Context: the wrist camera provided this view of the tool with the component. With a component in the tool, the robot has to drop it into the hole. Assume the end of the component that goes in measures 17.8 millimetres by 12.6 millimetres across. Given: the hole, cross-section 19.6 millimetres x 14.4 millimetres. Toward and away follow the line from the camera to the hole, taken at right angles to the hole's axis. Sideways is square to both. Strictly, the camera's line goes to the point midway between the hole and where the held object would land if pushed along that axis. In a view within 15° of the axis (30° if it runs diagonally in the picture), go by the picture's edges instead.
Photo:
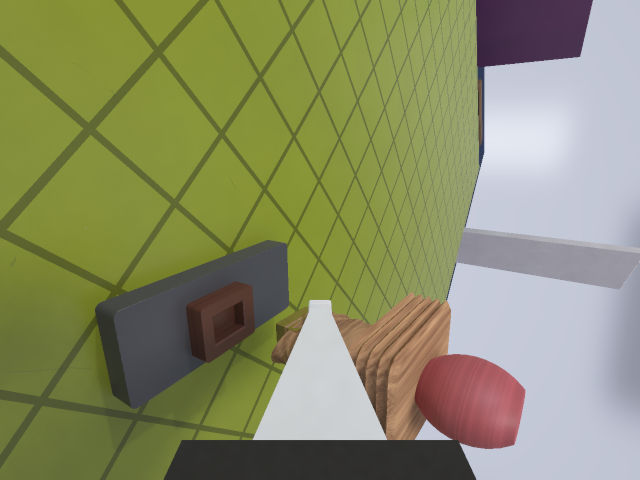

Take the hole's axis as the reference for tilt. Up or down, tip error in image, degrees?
Up 2°

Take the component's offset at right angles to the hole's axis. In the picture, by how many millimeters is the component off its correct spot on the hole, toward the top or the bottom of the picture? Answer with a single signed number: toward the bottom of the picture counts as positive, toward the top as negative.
-5.9 mm

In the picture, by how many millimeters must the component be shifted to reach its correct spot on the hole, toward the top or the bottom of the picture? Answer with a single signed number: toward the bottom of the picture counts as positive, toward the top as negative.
+5.9 mm

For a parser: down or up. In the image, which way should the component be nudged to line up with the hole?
down

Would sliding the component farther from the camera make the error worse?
No

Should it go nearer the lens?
No

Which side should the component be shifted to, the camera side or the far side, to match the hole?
The far side, 14.4 mm.

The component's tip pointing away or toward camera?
away

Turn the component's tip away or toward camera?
toward
